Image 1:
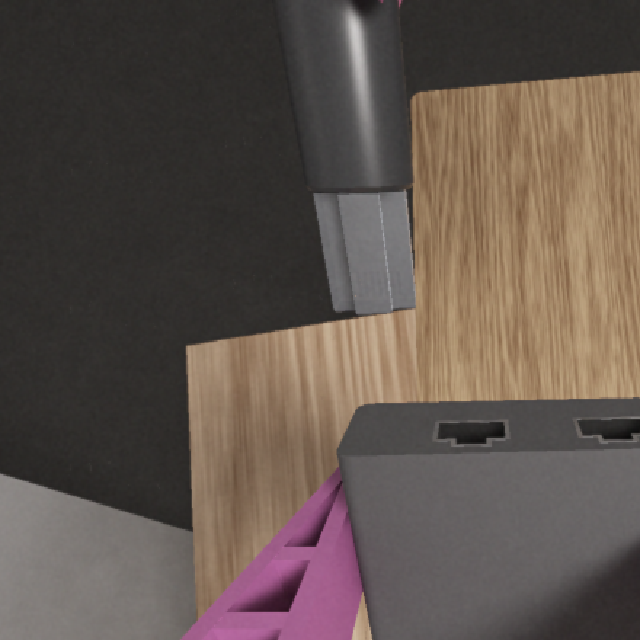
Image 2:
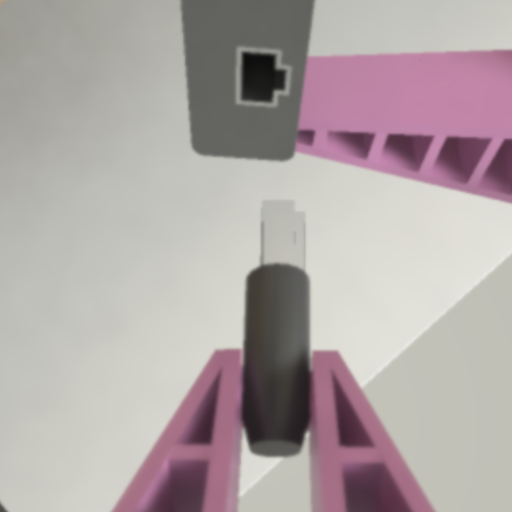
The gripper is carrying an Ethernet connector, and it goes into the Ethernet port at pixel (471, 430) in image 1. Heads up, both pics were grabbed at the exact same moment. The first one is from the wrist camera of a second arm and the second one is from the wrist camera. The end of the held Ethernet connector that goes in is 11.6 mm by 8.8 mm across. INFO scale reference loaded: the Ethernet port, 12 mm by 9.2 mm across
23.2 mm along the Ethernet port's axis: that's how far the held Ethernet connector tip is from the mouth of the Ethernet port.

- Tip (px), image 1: (376, 304)
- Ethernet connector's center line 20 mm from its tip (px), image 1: (355, 143)
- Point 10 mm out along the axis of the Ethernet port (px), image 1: (469, 376)
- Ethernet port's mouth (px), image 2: (257, 78)
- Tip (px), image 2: (278, 218)
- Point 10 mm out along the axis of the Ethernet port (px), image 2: (255, 117)
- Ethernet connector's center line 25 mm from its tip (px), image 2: (277, 326)
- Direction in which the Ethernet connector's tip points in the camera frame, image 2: [0.02, -0.95, 0.32]
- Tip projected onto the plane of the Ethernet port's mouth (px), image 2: (282, 129)
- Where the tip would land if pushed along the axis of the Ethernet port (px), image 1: (394, 446)

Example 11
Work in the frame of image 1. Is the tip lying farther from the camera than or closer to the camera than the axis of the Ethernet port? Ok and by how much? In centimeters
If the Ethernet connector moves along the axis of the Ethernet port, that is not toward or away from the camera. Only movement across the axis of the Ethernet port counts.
0.47 cm closer

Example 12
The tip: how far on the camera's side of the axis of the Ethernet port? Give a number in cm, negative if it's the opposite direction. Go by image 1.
0.47

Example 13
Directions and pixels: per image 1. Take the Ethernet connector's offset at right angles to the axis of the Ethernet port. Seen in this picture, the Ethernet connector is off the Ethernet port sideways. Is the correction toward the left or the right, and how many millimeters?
Toward the right, 13.6 mm

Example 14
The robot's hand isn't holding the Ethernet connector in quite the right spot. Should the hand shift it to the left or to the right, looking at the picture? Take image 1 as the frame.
It should shift it to the right.

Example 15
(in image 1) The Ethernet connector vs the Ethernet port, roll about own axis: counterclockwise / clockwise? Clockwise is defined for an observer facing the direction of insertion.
Counterclockwise

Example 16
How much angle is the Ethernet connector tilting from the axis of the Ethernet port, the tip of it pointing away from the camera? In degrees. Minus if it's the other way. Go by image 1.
1.4
